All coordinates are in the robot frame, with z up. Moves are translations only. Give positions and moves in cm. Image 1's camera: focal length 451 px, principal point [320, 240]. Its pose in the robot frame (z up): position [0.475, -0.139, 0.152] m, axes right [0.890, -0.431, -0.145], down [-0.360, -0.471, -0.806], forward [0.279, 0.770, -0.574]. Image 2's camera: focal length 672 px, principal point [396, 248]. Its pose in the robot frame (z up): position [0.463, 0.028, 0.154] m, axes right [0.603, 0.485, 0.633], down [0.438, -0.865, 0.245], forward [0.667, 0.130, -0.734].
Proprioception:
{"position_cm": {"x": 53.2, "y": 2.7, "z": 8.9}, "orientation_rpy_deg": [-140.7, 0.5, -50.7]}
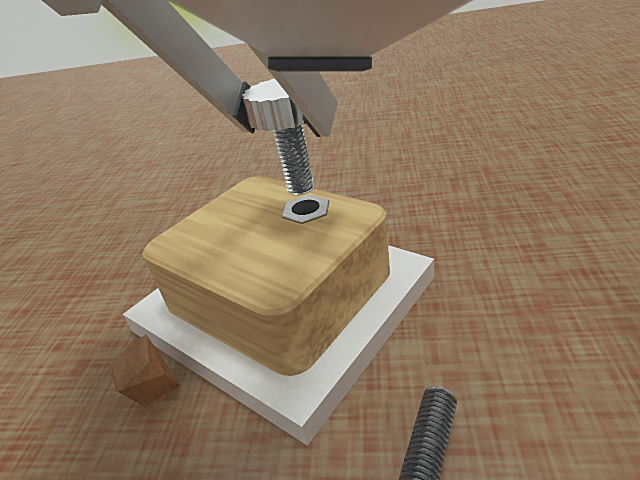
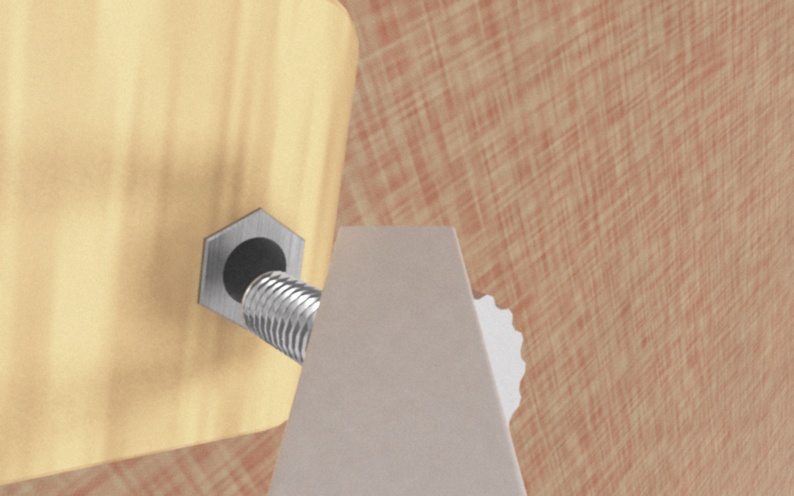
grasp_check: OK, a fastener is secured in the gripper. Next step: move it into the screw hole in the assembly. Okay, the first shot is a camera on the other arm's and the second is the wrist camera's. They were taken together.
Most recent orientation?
[-140.7, 0.5, -50.7]
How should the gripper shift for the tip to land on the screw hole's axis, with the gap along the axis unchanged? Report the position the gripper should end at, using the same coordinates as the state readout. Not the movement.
{"x": 53.4, "y": 3.0, "z": 8.9}
